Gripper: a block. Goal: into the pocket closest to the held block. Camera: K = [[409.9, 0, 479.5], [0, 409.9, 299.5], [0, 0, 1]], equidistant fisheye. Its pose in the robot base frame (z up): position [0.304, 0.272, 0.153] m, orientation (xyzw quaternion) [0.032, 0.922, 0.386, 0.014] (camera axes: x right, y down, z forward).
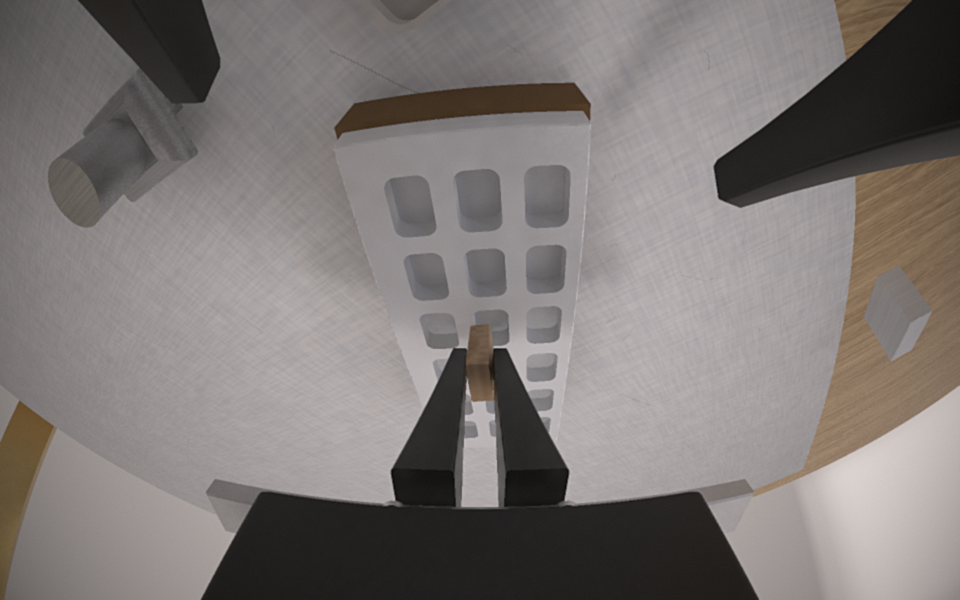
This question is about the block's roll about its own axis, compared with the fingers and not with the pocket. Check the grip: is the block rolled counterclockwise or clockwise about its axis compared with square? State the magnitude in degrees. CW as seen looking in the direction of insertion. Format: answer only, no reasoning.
7° counterclockwise

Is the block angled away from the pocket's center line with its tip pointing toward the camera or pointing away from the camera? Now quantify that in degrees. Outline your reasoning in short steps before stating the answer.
If it were straight, the block would be seen about 51° from end-on
It's seen about 33° from end-on
Its tail end leans 51 - 33 = 18° toward the camera, so its tip points away from the camera
Final answer: 18° away

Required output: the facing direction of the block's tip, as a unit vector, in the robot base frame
[-0.02, 0.32, -0.95]

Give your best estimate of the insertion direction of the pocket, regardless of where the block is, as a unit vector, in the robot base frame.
[0.00, 0.00, -1.00]

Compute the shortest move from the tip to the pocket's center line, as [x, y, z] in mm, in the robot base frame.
[-4.0, -0.7, 0.0]

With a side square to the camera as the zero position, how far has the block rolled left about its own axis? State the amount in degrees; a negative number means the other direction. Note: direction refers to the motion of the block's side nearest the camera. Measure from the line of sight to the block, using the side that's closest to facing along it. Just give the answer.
11
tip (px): (482, 342)
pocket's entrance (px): (491, 329)
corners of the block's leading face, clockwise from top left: (469, 325), (490, 323), (495, 359), (475, 360)
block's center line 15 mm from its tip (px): (481, 363)
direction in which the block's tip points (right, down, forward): [0.04, -0.45, 0.89]
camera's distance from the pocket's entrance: 17.7 cm
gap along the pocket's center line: 6.8 mm
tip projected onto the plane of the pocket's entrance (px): (482, 330)
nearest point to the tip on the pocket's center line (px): (492, 341)
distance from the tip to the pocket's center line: 4.0 mm
